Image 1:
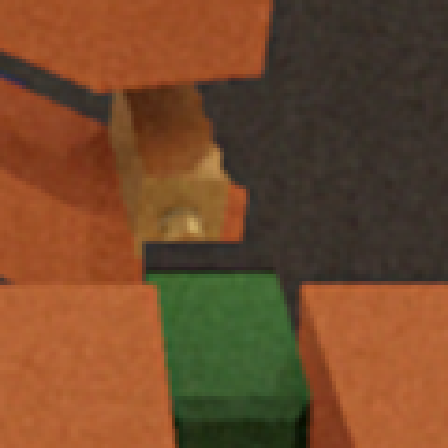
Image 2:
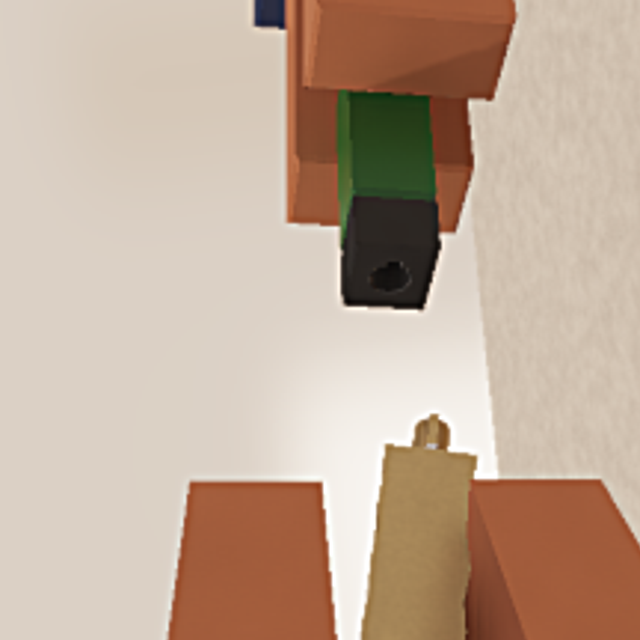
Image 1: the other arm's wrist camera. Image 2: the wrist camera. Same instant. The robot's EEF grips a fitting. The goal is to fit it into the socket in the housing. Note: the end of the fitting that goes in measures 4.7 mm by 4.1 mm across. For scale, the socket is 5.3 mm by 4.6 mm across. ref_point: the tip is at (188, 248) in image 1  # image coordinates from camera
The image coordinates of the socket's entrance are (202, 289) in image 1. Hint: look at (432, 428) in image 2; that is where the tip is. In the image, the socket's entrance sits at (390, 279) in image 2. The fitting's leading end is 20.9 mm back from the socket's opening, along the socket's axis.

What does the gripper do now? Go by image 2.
Swing the fitting's back end 8° right and 6° away from the camera, pivoting on its tip. Roll it 5° clockwise, as seen from its back end. Shift the fitting 3.7 mm left and 0.9 mm toward the camera. Then slide it straight in.
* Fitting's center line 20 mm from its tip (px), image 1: (166, 164)
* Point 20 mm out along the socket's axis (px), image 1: (189, 217)
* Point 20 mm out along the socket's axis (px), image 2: (398, 419)
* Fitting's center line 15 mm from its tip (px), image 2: (421, 540)
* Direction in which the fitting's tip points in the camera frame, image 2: [0.13, -0.77, 0.62]
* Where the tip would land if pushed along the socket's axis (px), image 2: (421, 282)
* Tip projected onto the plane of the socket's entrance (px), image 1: (202, 326)
